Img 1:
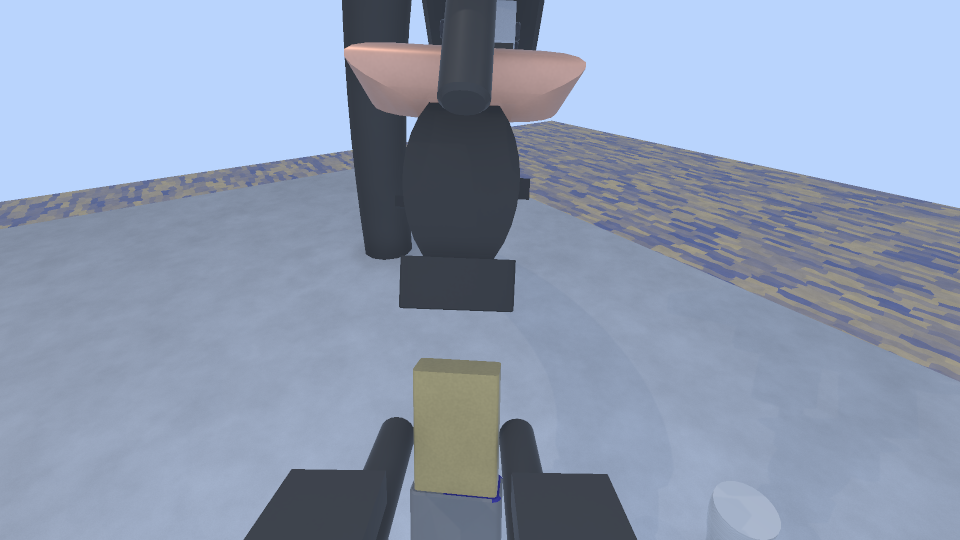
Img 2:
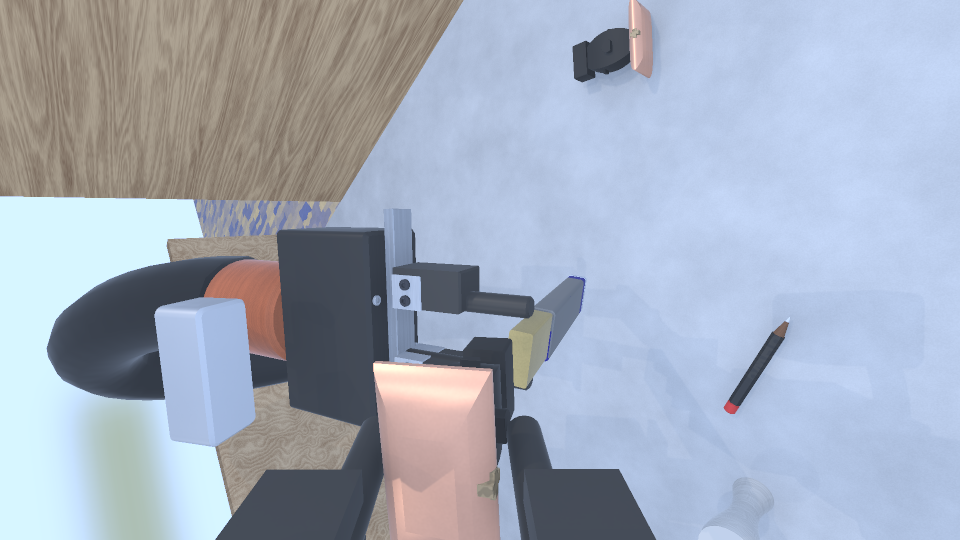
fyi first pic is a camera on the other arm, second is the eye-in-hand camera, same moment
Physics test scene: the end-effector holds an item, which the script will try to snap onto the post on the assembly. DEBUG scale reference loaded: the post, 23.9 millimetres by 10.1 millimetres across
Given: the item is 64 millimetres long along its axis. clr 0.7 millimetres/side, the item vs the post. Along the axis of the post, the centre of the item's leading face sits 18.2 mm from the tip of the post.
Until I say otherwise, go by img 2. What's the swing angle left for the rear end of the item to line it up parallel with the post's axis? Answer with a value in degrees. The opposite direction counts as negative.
+7
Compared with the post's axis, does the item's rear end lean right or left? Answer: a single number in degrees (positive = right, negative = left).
+7
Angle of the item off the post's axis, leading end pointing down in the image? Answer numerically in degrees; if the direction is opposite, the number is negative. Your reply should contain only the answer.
-2
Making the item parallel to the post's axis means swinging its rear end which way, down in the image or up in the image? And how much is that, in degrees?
up, 2 degrees
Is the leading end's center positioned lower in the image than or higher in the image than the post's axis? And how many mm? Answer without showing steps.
0 mm
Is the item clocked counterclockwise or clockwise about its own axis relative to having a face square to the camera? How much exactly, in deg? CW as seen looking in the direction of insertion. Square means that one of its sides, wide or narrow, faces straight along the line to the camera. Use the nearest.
counterclockwise, 30 degrees
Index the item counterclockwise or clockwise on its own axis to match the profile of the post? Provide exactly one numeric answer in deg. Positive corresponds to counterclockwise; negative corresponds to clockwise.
-8
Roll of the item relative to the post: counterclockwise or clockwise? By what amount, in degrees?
counterclockwise, 8 degrees
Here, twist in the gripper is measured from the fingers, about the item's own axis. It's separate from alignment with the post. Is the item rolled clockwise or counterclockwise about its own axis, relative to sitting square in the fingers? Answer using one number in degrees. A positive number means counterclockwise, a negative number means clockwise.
+3
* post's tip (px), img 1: (457, 366)
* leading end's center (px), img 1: (456, 306)
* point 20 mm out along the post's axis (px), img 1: (458, 296)
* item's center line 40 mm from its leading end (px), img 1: (462, 154)
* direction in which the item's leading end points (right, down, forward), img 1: [-0.04, 1.00, 0.04]
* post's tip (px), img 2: (517, 359)
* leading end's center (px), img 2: (494, 373)
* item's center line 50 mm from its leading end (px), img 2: (449, 452)
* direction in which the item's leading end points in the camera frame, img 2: [0.28, -0.18, 0.94]
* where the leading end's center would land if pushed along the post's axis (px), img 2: (509, 357)
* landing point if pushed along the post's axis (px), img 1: (456, 371)
